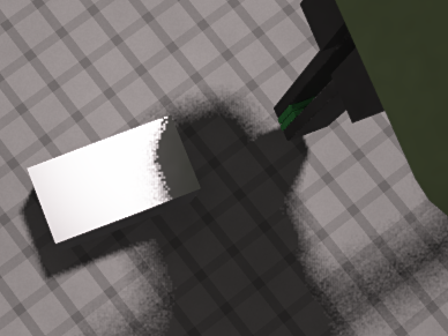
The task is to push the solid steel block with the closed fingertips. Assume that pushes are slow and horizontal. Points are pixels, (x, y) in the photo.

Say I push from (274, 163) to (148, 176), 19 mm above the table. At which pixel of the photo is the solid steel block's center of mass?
(113, 186)

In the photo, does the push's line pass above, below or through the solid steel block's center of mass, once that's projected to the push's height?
Through it

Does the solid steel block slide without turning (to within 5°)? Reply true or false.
true
